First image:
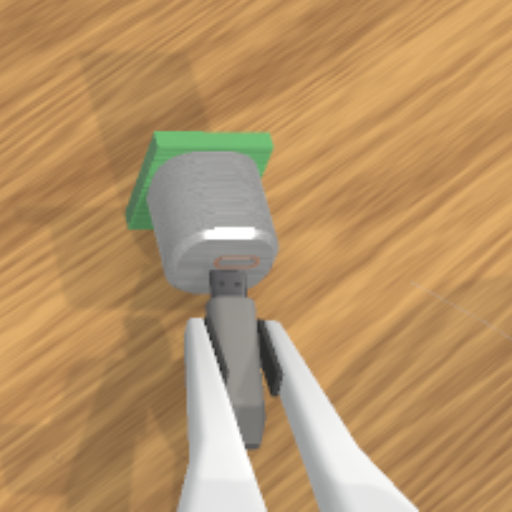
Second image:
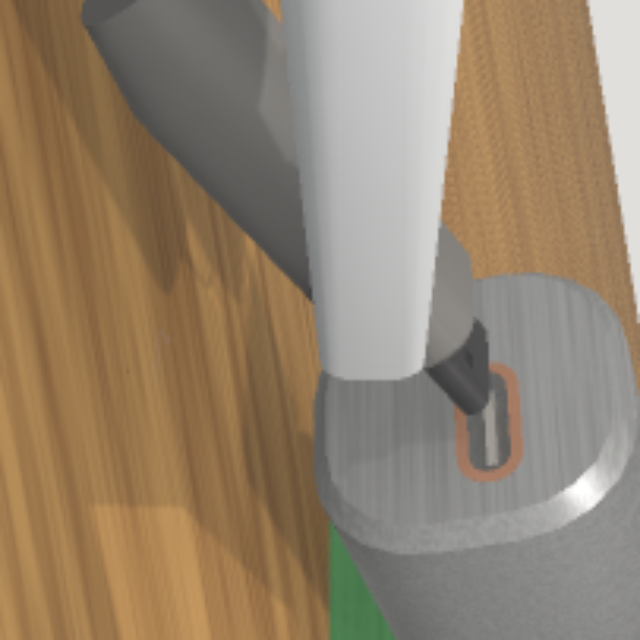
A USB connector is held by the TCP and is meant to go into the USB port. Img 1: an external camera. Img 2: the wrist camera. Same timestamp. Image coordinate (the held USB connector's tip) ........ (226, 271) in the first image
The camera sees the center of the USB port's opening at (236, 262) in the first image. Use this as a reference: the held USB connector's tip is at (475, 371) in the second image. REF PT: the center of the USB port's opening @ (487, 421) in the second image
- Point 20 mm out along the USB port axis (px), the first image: (256, 337)
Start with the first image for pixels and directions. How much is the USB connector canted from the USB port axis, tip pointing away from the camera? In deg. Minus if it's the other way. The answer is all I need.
-14.9
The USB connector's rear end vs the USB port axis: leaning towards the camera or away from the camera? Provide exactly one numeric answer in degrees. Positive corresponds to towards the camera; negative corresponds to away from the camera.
-14.9
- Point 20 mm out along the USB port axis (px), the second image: (420, 235)
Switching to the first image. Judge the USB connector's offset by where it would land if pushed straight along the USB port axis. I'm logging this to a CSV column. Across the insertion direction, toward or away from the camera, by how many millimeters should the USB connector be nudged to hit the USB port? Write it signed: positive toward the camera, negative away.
-1
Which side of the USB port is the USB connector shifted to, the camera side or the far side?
The camera side, 1 mm.
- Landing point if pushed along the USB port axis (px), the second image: (482, 391)
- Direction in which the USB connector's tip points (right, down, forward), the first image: [0.00, -0.87, 0.49]
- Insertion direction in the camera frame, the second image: [0.27, 0.52, 0.81]
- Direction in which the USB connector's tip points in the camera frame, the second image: [0.54, 0.49, 0.68]
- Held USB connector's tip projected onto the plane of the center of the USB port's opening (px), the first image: (224, 262)
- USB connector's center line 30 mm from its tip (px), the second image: (225, 88)
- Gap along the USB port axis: 2 mm
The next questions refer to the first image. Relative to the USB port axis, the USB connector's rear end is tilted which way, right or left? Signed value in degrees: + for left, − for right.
9.1
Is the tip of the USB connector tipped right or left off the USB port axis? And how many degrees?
Right, 9.1°
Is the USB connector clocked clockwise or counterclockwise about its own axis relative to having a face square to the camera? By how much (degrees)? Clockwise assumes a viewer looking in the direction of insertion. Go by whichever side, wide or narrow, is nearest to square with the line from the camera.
Unclear from this view: somewhere between 39.0° clockwise and 11.0° clockwise. A closer look or another angle would help.
